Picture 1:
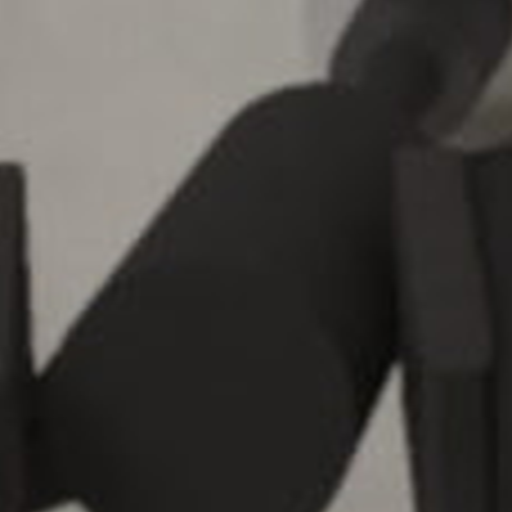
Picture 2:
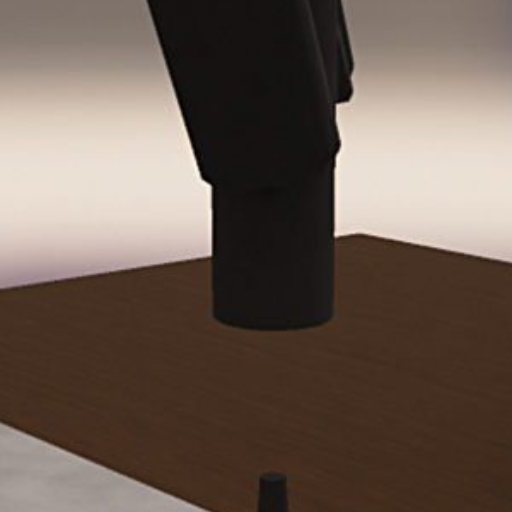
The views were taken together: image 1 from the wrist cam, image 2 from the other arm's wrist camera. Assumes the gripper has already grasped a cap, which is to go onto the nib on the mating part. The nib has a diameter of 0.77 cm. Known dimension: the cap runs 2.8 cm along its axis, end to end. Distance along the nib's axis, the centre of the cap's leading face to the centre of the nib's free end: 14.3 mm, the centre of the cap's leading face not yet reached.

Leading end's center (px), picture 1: (324,207)
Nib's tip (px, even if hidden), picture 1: (372,128)
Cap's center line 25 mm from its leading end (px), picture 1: (217,386)
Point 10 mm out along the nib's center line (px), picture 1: (339,182)
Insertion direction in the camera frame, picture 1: [0.16, -0.09, 0.98]
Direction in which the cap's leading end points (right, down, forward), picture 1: [0.16, -0.08, 0.98]
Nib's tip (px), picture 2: (273,476)
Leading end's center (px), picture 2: (273,317)
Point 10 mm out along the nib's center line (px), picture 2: (273,366)
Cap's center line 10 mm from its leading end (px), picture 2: (273,199)
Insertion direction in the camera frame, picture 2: [0.00, 0.96, 0.29]
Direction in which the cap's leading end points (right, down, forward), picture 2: [0.00, 0.96, 0.29]
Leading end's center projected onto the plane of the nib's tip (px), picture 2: (273,476)
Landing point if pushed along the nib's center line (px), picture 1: (372,128)
